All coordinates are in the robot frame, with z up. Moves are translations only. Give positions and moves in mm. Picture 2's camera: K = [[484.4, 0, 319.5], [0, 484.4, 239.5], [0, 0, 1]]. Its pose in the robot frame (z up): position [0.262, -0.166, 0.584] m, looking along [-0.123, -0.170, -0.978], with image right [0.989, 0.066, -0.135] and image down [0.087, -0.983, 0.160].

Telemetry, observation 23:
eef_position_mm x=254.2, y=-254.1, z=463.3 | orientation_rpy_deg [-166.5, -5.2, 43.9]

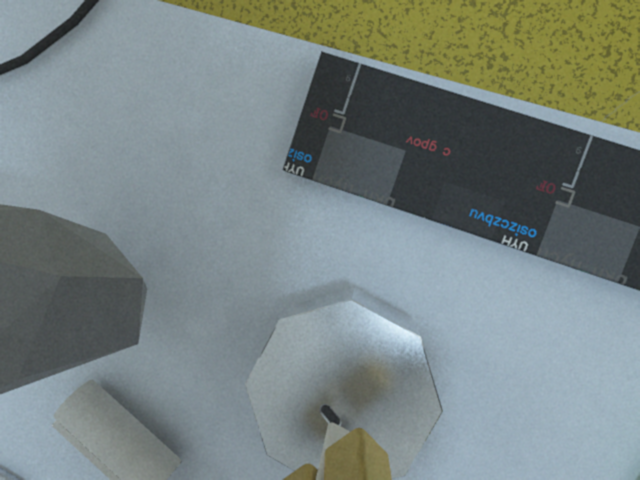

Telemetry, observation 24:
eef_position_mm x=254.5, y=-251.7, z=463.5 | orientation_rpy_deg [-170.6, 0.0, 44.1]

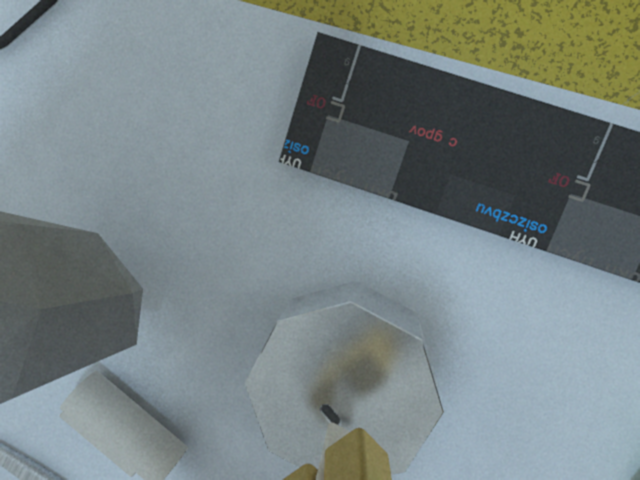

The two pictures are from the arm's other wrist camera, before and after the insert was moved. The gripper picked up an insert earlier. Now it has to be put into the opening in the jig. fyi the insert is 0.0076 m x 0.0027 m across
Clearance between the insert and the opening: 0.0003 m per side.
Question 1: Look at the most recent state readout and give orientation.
[-170.6, 0.0, 44.1]

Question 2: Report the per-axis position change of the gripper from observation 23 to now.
x=0.3, y=2.4, z=0.2

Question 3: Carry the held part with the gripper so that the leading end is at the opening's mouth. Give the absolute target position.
x=251.2, y=-249.1, z=460.0
